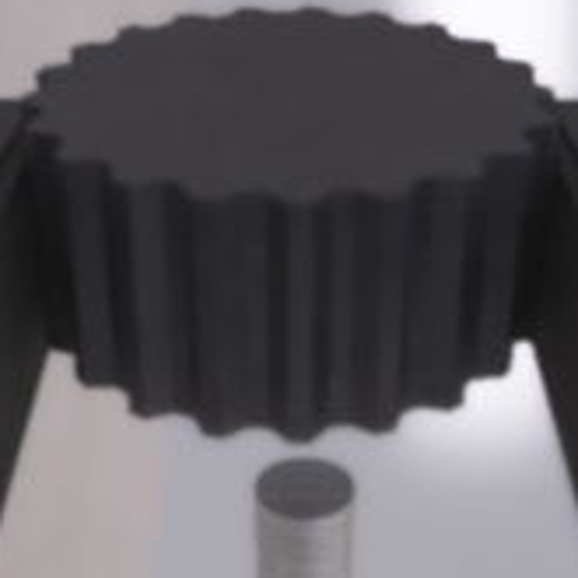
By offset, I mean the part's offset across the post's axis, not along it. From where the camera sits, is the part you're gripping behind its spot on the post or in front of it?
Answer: Behind
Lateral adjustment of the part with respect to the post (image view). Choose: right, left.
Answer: Right
